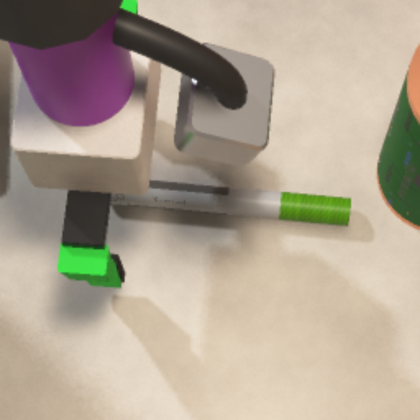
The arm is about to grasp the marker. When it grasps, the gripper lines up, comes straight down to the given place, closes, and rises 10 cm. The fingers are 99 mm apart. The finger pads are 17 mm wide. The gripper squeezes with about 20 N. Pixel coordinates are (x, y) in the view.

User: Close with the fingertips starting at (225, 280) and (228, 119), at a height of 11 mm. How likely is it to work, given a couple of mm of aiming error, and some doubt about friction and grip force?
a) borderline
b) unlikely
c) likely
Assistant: a
